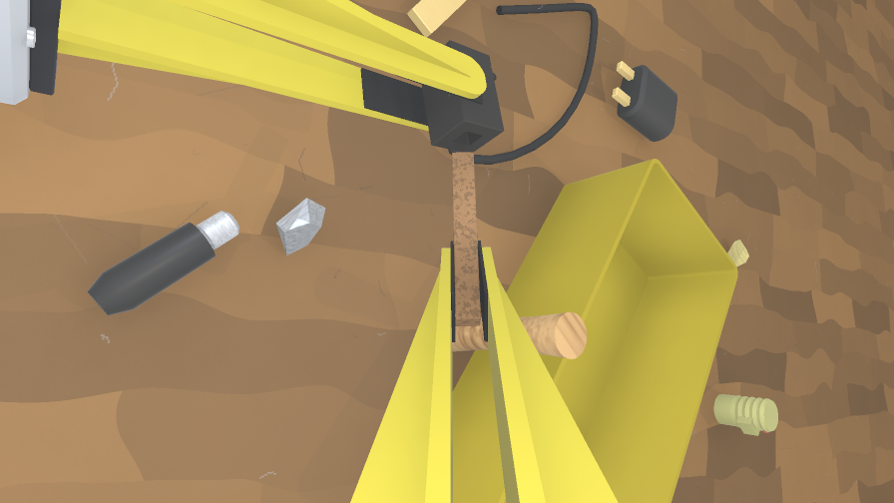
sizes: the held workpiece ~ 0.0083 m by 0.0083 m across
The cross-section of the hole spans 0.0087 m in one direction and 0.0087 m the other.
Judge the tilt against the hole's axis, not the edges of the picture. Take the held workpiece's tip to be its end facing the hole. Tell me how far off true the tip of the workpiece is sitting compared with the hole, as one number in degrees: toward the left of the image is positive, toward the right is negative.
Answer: -7°
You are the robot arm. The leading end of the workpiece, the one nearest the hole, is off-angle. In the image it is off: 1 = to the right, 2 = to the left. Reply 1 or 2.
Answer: 1
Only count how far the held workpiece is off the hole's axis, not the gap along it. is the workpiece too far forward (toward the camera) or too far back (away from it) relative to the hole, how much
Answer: too far back, 3.4 mm
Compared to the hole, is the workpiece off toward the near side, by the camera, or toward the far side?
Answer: Toward the far side, 3.4 mm.
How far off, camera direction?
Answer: 3.4 mm too far from the camera.
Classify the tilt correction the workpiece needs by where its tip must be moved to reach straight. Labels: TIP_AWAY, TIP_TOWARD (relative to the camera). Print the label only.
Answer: TIP_TOWARD
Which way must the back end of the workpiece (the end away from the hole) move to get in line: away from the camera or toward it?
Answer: Away from the camera
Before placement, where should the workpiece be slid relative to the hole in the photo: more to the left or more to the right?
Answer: It should be slid more to the right.
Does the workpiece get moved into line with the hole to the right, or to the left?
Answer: right
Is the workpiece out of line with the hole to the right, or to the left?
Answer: left
